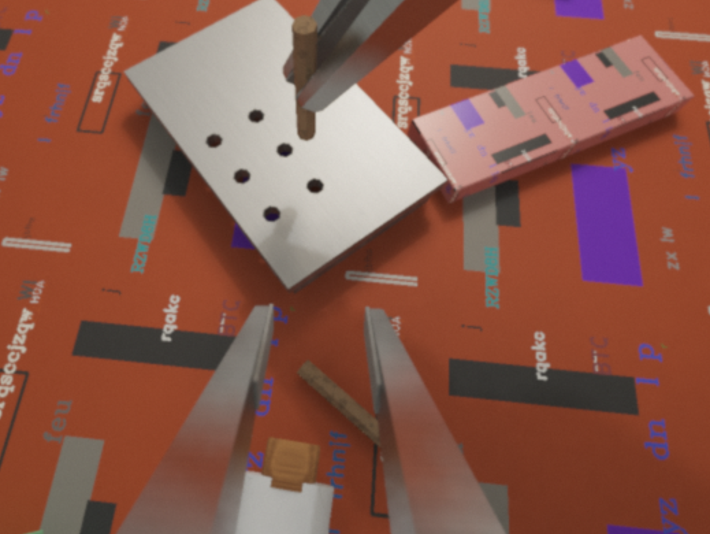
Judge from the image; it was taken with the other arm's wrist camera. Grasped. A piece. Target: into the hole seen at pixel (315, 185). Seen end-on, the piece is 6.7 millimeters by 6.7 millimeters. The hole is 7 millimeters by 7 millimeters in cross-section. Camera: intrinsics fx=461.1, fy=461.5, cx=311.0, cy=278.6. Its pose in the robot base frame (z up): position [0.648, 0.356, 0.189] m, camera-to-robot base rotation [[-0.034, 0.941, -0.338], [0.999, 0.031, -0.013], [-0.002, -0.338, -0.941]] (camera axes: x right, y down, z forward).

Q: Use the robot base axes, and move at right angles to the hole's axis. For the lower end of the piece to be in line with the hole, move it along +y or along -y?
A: +y
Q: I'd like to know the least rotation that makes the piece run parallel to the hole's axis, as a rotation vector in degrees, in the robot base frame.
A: [0, 0, 0]
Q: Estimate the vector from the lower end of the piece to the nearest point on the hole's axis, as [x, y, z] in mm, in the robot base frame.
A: [8.1, 3.7, 0.0]
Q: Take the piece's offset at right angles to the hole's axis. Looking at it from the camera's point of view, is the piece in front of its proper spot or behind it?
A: behind
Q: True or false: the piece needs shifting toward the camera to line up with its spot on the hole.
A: True
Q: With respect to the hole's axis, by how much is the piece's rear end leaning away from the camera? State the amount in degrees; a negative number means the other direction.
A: 0
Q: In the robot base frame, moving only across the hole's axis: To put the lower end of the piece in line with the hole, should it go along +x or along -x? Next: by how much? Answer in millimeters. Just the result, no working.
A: +x, 8.1 mm
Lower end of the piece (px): [306, 133]
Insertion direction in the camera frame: [0.00, 0.34, 0.94]
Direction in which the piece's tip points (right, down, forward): [0.00, 0.34, 0.94]
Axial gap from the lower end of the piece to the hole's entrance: 24.2 mm
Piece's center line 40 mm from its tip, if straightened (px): [304, 48]
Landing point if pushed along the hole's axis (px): [307, 169]
